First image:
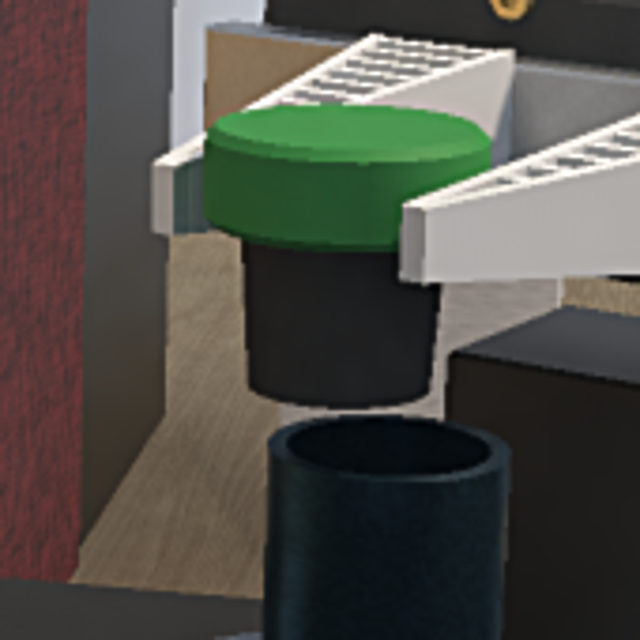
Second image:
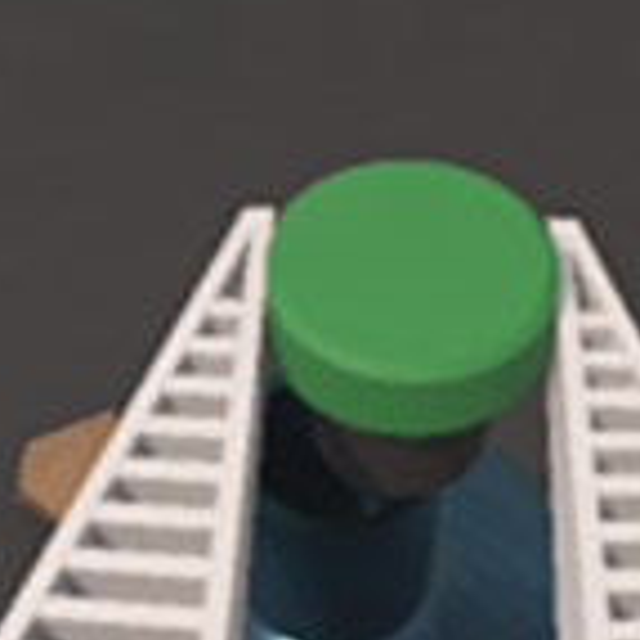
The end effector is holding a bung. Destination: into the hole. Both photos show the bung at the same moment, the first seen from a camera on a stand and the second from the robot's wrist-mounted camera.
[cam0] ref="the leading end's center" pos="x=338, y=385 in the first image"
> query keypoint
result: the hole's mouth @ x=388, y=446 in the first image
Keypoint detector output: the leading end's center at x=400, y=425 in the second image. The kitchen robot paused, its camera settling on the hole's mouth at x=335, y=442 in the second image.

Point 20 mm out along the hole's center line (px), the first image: x=397, y=235
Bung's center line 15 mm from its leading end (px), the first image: x=343, y=228
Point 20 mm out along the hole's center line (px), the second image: x=335, y=314
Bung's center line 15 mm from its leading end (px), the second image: x=407, y=328
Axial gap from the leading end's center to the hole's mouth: 4.4 mm
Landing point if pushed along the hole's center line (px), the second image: x=399, y=450
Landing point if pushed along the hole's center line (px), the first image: x=336, y=431
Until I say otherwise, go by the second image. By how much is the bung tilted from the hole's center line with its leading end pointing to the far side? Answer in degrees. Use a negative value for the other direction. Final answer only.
0
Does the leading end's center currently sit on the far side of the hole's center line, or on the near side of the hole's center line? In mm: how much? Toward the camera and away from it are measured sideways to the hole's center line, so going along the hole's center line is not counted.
Near side, 0.8 mm
